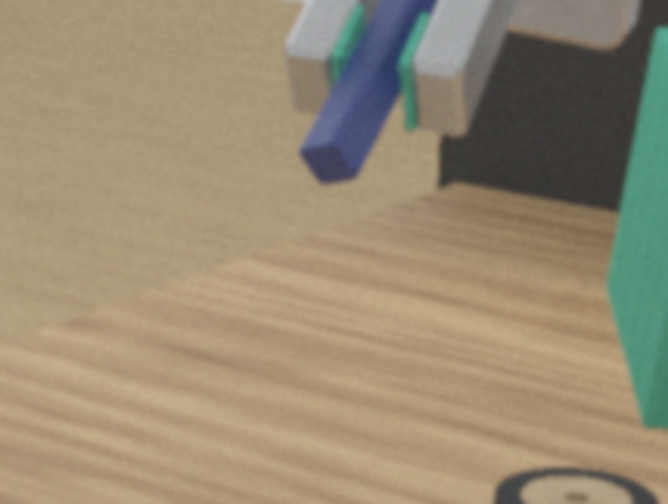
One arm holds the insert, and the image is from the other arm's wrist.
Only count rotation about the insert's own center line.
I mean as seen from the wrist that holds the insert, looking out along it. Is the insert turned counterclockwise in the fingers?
No
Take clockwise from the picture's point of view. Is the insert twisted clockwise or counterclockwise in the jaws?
Counterclockwise
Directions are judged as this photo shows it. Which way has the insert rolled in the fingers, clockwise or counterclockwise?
Counterclockwise
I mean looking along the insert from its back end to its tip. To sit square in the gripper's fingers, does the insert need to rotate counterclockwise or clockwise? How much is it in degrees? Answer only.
Counterclockwise, 26°
